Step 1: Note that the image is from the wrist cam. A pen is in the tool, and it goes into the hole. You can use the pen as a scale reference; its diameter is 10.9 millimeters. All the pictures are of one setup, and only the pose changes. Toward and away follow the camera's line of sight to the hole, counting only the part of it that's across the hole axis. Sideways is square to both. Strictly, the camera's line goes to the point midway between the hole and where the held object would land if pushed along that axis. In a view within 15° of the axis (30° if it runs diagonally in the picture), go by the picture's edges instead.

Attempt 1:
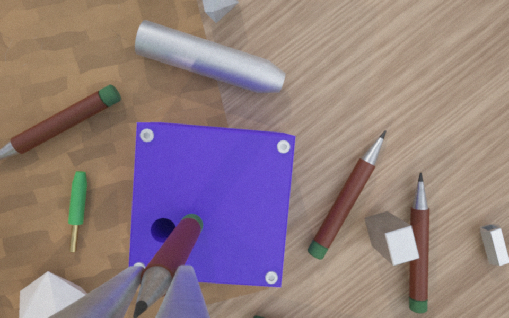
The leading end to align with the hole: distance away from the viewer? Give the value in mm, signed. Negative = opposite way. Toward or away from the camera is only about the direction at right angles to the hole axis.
9
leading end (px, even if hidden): (192,224)
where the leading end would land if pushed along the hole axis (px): (192,224)

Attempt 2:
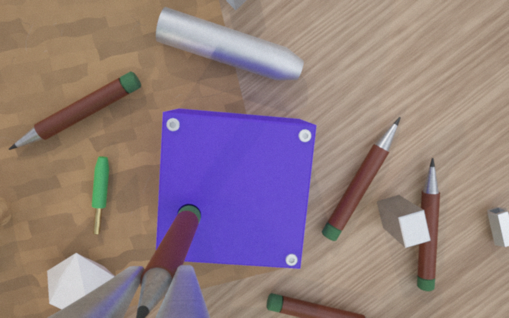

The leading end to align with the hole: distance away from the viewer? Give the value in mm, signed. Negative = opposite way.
3
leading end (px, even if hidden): (189,216)
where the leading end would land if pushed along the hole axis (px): (191,210)

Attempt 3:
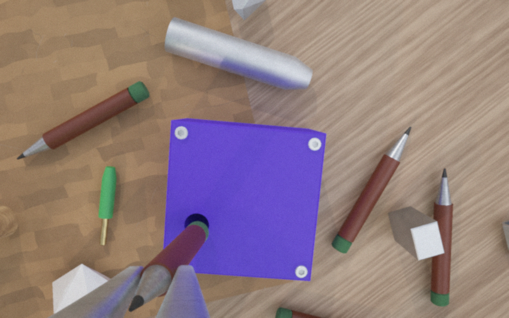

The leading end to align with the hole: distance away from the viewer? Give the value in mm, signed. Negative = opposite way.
-1
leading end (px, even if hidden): (197,232)
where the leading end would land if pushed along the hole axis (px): (199,228)

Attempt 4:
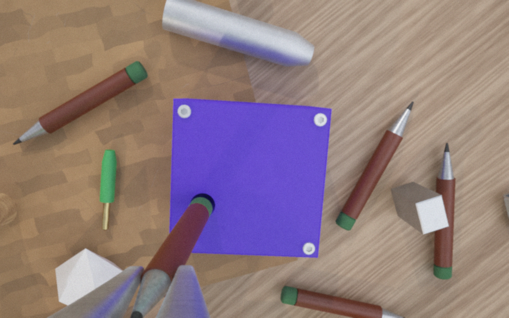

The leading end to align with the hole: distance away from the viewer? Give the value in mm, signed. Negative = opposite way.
0
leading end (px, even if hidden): (201,207)
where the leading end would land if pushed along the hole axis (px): (202,205)

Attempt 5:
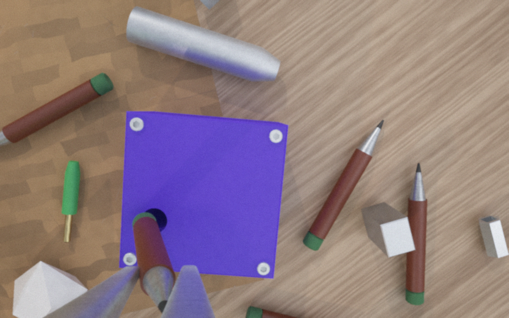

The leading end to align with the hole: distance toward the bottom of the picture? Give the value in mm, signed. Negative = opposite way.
-1
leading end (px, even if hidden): (144,223)
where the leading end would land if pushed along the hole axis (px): (145,222)
